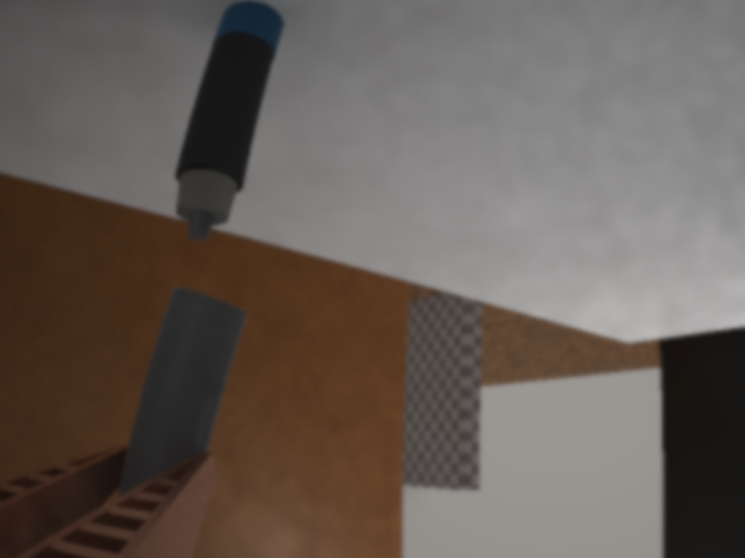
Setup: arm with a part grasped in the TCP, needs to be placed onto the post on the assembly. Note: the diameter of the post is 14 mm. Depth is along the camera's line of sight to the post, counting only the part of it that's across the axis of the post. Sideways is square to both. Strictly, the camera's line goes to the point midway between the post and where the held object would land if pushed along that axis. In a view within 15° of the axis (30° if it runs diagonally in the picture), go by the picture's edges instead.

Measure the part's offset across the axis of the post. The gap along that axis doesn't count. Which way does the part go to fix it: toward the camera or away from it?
Toward the camera, 3.0 mm.

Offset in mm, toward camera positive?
-3.0 mm

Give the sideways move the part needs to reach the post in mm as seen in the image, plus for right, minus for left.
-5.2 mm

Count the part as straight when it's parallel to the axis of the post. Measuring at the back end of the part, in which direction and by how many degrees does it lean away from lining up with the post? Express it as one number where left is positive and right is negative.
+12°

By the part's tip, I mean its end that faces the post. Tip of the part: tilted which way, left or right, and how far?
12° to the right
